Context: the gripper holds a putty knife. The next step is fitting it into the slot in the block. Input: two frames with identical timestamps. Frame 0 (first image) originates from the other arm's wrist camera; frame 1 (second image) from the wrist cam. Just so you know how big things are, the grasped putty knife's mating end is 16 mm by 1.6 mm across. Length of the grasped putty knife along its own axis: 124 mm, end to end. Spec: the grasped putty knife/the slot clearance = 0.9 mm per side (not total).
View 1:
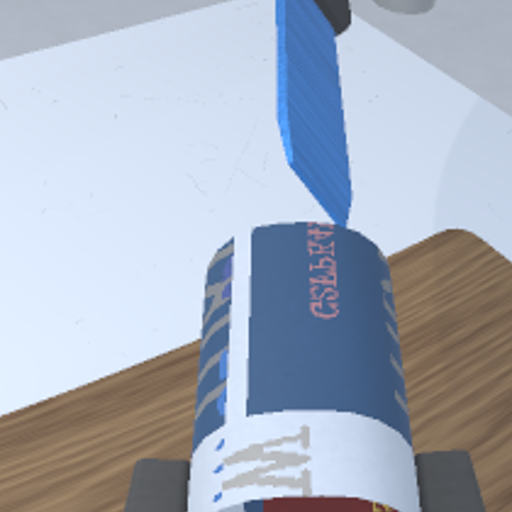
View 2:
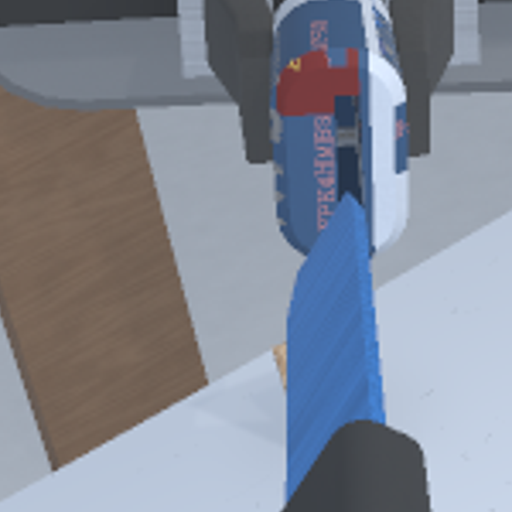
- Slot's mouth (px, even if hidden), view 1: (287,321)
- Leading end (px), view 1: (317,196)
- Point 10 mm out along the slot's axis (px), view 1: (286,259)
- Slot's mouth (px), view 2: (349,156)
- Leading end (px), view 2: (324,233)
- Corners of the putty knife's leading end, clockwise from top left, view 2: (346,191), (351,194), (303,274), (297,272)
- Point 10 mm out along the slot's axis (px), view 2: (352,187)
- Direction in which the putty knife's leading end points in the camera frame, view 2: [0.03, -0.42, 0.91]
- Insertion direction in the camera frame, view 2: [0.03, -0.42, 0.91]
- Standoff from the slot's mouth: 22.3 mm
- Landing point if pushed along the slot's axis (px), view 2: (321,162)
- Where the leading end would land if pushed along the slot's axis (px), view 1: (324,324)

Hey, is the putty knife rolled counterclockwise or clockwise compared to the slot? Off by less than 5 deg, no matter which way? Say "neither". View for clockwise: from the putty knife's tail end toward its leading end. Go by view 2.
Clockwise

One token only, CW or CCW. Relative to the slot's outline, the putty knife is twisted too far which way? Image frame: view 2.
CW

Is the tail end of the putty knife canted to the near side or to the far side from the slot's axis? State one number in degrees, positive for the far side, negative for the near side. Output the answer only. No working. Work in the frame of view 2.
0

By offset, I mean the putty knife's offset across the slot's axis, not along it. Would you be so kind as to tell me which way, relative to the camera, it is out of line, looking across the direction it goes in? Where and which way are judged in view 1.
Away from the camera

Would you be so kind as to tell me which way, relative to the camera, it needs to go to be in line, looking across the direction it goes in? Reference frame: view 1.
Toward the camera
